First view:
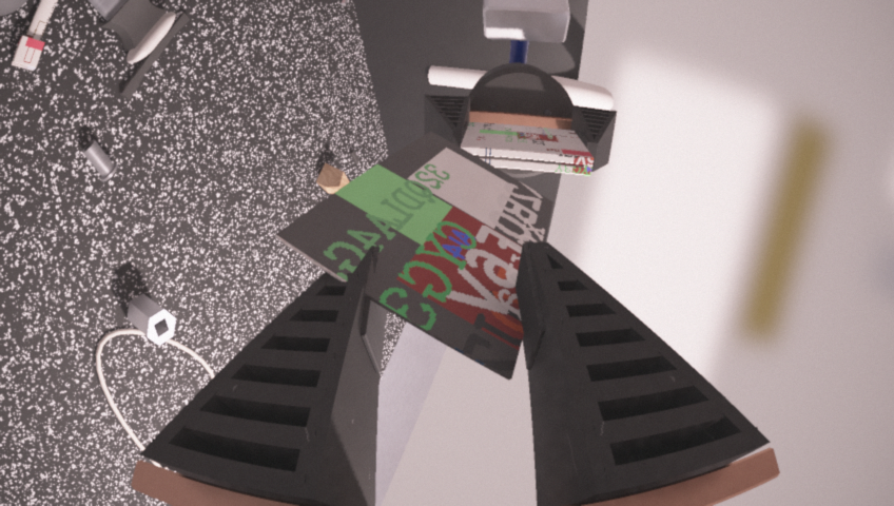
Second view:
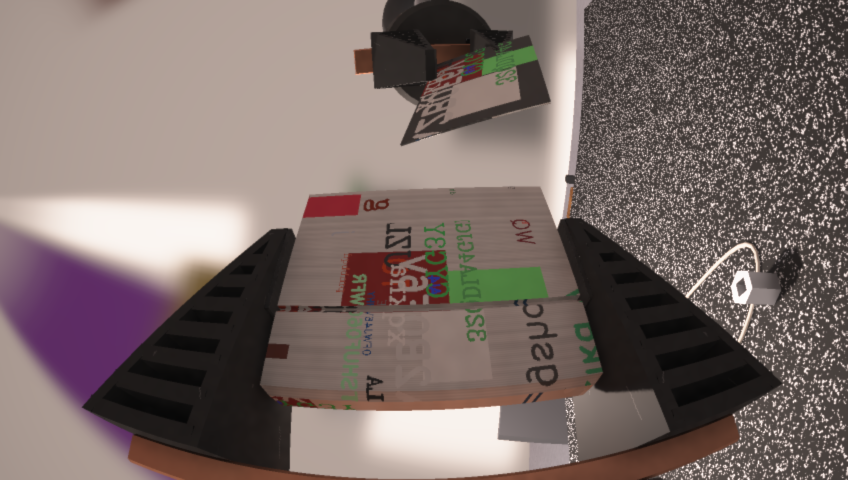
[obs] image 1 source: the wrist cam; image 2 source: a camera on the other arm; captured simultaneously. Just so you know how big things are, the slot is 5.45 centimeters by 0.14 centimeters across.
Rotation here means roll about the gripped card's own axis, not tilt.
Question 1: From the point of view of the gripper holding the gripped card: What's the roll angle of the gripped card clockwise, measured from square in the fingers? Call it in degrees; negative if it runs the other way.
26
